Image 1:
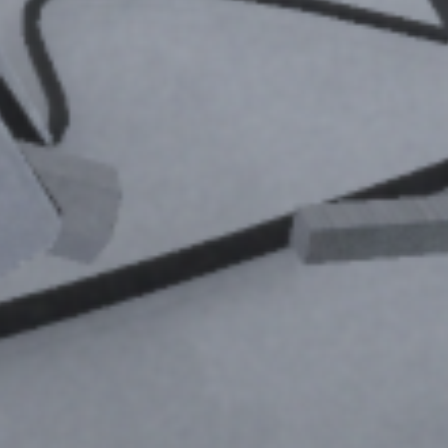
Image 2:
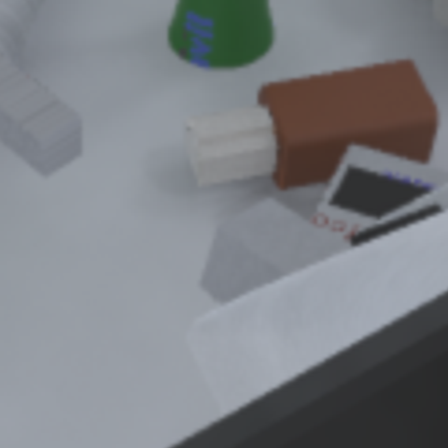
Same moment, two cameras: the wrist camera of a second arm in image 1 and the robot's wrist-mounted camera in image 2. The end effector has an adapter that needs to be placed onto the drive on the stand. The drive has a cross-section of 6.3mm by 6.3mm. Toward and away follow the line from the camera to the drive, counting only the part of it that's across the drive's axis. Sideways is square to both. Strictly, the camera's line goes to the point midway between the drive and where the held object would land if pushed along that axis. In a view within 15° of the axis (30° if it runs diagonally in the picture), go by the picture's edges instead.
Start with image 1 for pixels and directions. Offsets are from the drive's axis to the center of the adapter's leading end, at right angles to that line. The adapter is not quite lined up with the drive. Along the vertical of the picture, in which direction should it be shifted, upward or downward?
Downward
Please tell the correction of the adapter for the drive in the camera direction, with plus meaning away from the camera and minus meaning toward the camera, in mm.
+4 mm
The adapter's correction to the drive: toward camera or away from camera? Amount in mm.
Away from camera, 4 mm.
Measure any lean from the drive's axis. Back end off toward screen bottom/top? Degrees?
Toward screen top, 17°
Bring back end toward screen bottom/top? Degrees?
Toward screen bottom, 17°
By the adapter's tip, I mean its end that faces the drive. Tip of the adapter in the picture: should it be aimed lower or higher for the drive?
higher
